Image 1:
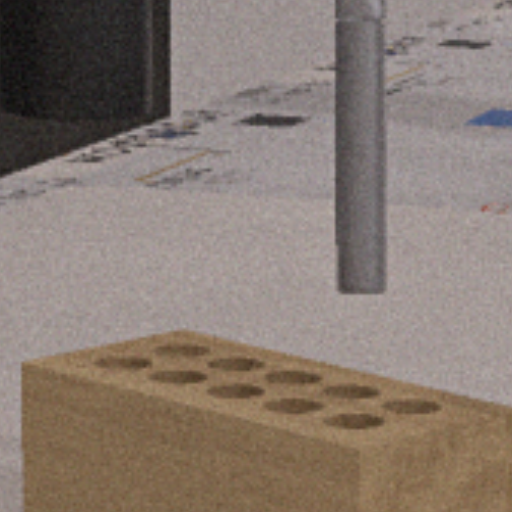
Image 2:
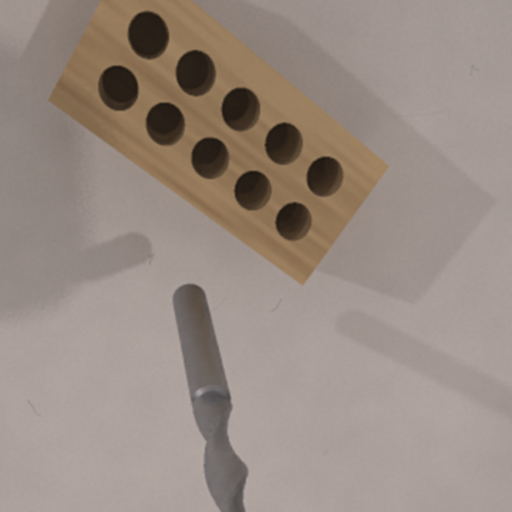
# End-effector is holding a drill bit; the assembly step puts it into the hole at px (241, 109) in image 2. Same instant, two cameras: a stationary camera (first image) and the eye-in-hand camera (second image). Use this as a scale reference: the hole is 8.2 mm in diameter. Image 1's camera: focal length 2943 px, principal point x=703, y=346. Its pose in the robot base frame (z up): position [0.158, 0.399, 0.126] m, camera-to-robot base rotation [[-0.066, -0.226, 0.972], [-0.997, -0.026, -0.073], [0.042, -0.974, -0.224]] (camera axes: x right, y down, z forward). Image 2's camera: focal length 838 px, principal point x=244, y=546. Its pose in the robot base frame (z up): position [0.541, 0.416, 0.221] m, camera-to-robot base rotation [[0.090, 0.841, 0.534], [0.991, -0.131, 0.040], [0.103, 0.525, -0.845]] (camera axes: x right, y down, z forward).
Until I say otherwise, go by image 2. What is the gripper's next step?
Swing the drill bit's back end 3 degrees left and 13 degrees up in the image, pivoting on its leading end. Move the drill bit 0.012 m right and 0.037 m up in the image. Then slide it straight in.
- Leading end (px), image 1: x=361, y=294
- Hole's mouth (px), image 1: x=235, y=391
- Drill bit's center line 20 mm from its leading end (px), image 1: x=361, y=160
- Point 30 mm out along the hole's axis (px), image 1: x=236, y=176
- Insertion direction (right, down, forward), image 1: [-0.04, 0.97, 0.22]
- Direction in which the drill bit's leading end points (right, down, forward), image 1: [0.00, 1.00, 0.00]
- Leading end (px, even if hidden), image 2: x=189, y=297
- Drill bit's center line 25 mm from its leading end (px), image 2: x=201, y=357
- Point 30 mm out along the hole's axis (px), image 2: x=257, y=124
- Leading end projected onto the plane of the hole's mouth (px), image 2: x=187, y=290
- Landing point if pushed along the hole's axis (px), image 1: x=361, y=336
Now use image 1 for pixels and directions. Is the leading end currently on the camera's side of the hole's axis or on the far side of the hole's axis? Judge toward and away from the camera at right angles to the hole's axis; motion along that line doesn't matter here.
Far side
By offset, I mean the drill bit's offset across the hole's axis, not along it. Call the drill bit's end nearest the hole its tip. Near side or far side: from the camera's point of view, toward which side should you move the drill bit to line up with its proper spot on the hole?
Near side
